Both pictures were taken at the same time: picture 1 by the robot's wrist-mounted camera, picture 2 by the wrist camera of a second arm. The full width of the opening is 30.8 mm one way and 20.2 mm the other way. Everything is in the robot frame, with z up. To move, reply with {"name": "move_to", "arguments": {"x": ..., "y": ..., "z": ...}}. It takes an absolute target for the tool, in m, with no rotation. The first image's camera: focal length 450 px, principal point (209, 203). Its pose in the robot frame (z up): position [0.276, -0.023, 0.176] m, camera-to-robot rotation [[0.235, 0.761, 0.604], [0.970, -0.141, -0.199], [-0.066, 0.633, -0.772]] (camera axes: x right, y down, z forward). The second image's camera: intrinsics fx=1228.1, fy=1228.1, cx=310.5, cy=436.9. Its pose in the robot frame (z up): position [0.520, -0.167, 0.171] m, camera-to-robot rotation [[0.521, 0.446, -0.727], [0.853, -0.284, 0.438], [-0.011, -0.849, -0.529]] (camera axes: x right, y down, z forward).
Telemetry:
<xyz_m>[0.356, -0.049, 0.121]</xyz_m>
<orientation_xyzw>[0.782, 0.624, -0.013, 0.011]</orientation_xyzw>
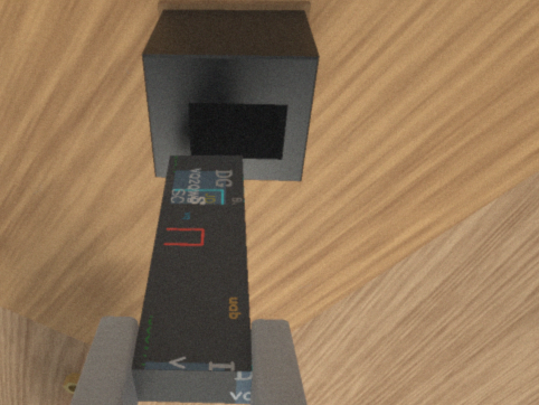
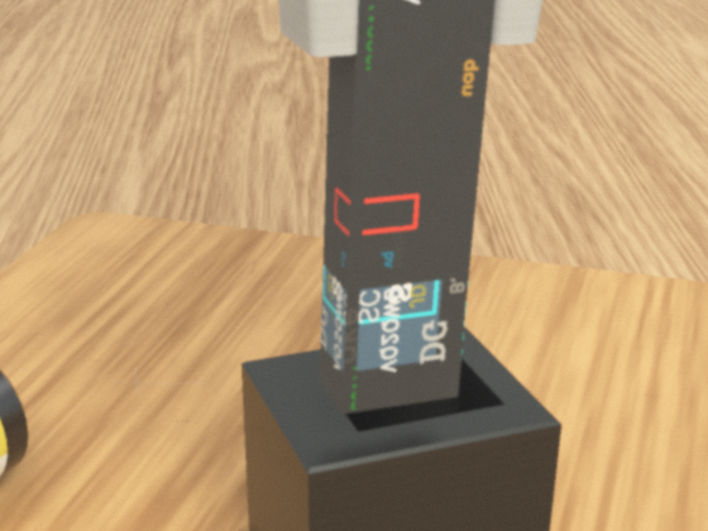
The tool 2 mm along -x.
{"name": "move_to", "arguments": {"x": 0.354, "y": -0.049, "z": 0.121}}
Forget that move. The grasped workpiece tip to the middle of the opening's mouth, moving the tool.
{"name": "move_to", "arguments": {"x": 0.348, "y": -0.038, "z": 0.113}}
